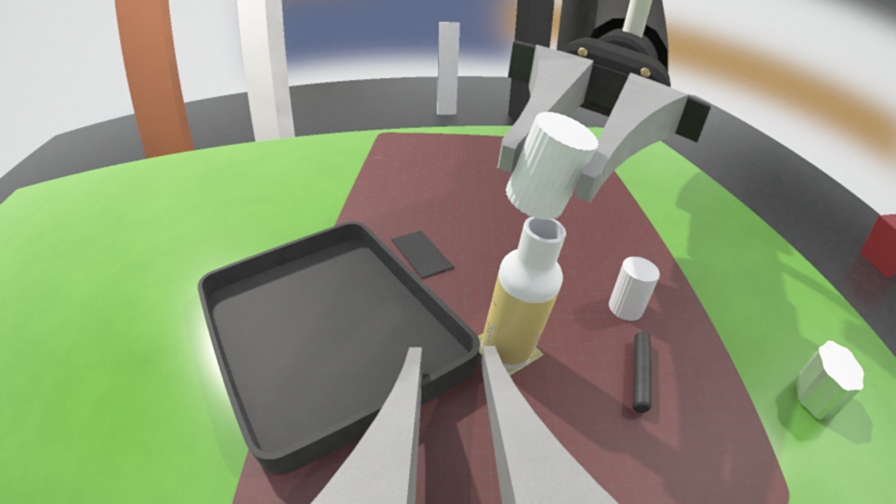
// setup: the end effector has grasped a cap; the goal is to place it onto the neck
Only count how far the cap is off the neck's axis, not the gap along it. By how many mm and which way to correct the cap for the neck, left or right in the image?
5.8 mm right
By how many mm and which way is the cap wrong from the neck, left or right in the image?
5.8 mm left
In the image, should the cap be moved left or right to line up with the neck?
Right
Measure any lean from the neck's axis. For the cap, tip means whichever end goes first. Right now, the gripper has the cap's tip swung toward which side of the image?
Left
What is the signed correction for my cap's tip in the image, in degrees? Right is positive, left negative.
10°
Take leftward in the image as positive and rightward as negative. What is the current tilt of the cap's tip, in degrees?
10°
